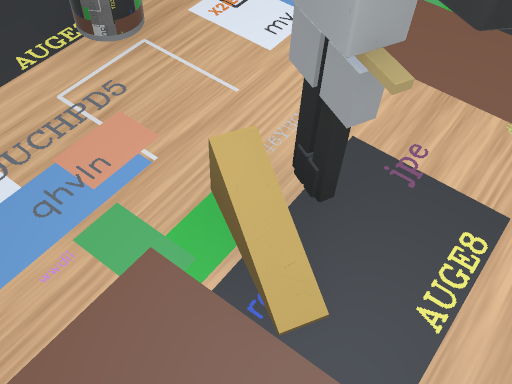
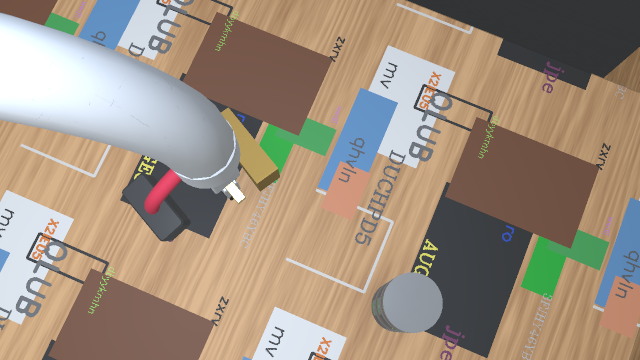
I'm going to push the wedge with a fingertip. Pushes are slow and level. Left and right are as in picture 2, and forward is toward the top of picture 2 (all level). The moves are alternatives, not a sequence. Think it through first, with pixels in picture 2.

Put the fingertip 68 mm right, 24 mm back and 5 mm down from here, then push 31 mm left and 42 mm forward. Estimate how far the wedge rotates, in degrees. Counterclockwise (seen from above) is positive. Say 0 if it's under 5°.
Center of mass: (250, 156)
Path: (288, 209) to (261, 171)
The line of the push goes through the center of mass.
That leaves almost no lever to turn it.
Answer: 0

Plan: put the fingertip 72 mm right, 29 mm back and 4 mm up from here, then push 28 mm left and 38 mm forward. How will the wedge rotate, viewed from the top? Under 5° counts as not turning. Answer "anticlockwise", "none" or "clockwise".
Center of mass: (250, 156)
Path: (292, 213) to (266, 178)
The line of the push goes through the center of mass.
That leaves almost no lever to turn it.
Answer: none

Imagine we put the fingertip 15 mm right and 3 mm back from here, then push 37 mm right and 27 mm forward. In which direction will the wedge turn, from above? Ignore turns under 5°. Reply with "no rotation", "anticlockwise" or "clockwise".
Center of mass: (250, 156)
Path: (239, 189) to (274, 165)
Looking along the push, its line passes 23 mm right of the center of mass.
Pushing on the right turns it counterclockwise.
Answer: anticlockwise

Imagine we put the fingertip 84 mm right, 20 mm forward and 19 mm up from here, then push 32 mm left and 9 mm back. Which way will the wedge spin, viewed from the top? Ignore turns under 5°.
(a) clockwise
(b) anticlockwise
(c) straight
Center of mass: (250, 156)
Path: (303, 165) to (274, 173)
Looking along the push, its line passes 28 mm left of the center of mass.
Pushing on the left turns it clockwise.
Answer: a

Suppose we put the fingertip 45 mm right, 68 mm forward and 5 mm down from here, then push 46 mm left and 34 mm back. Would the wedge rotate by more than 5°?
Center of mass: (250, 156)
Path: (268, 128) to (225, 158)
Looking along the push, its line passes 17 mm right of the center of mass.
Pushing on the right turns it counterclockwise.
Answer: Yes.
